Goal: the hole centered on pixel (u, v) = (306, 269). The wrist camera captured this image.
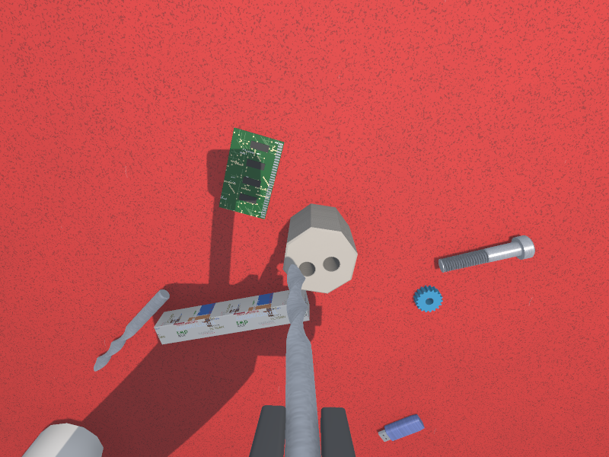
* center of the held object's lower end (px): (295, 270)
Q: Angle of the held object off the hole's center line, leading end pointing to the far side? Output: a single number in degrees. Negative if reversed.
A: -1
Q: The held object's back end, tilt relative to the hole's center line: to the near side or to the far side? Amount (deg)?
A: far side, 1°
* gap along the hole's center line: 23 mm
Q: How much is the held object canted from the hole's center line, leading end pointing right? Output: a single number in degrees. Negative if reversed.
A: -3
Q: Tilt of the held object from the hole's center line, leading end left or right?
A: left
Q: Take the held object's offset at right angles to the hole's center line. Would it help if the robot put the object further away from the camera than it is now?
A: Yes
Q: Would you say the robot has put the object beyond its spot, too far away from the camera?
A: No
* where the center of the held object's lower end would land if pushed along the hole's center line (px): (297, 254)
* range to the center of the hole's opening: 22.8 cm
